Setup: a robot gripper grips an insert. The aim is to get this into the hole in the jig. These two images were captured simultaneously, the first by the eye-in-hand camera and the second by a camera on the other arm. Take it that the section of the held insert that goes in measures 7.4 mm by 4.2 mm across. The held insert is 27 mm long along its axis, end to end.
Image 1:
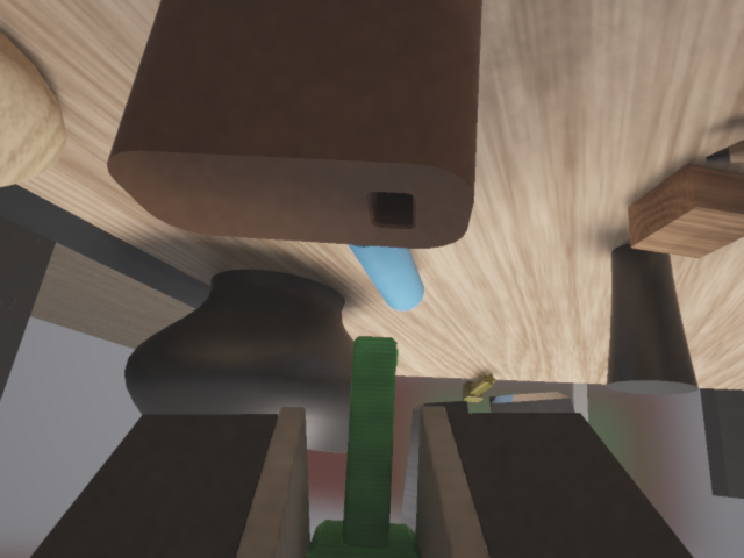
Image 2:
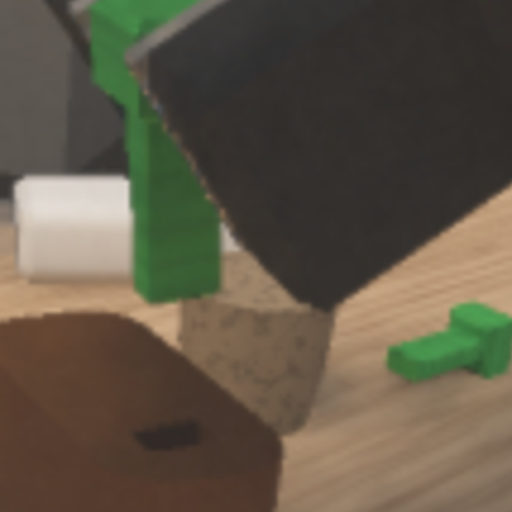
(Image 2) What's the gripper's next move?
Tilt the insert's tail end 5° to the right and 6° further from the camera, pivoting on its tip. Turn it 5° anticlockwise, as seen from its tail end. Move the insert 1.1 mm to the right. Then guide it straight in.
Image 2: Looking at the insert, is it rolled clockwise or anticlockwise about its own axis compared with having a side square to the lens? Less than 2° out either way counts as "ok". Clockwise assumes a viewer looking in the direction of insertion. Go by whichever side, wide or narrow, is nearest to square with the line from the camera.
anticlockwise
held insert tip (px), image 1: (375, 339)
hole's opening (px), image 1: (392, 211)
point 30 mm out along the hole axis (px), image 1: (362, 504)
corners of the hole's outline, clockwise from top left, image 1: (369, 192), (412, 195), (412, 228), (374, 225)
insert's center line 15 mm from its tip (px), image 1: (367, 494)
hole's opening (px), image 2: (176, 434)
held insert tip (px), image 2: (177, 293)
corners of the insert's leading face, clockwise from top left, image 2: (137, 292), (203, 279), (218, 294), (151, 307)
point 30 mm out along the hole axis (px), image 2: (205, 128)
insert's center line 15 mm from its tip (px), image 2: (174, 139)
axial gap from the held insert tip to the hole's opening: 14.4 mm
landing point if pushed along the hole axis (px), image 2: (164, 433)
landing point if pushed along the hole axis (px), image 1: (388, 215)
